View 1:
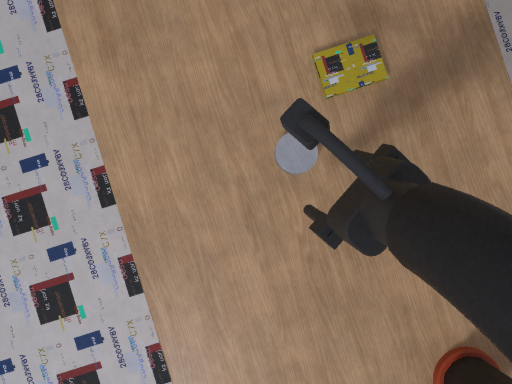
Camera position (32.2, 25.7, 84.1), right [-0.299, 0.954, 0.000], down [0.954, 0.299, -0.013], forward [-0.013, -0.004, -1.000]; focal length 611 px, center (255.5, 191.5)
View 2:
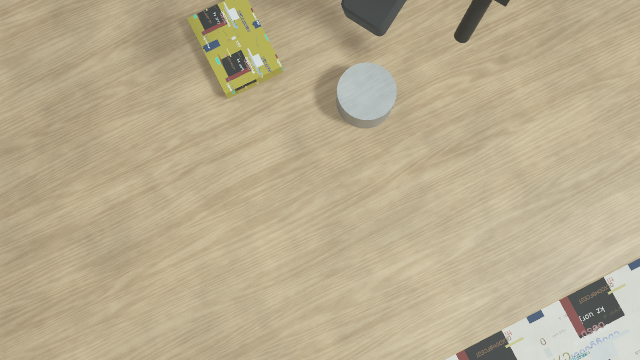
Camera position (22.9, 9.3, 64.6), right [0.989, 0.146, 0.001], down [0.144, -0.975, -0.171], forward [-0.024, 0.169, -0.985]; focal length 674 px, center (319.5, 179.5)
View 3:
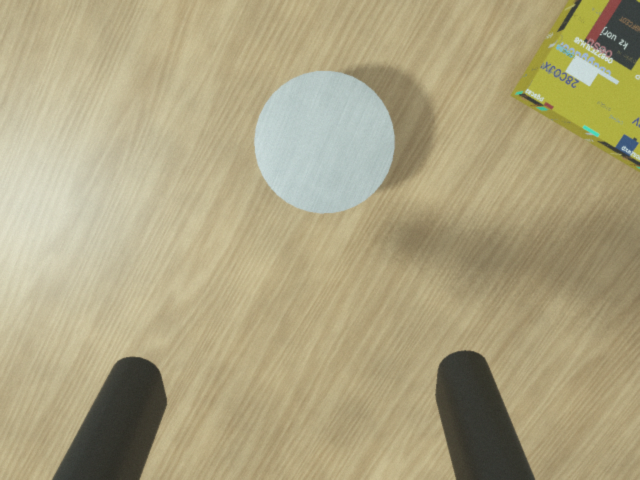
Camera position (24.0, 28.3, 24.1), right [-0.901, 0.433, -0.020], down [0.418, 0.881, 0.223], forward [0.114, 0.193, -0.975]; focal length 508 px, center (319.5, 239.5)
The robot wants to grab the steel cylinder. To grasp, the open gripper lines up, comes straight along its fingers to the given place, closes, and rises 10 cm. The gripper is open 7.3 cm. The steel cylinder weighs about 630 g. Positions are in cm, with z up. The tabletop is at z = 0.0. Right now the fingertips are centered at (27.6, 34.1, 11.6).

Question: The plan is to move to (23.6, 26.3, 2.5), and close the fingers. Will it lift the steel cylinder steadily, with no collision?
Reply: No.

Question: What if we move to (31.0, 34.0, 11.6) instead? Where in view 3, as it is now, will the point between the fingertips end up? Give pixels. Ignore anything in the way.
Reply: (188, 424)

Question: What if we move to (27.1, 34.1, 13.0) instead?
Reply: (316, 401)
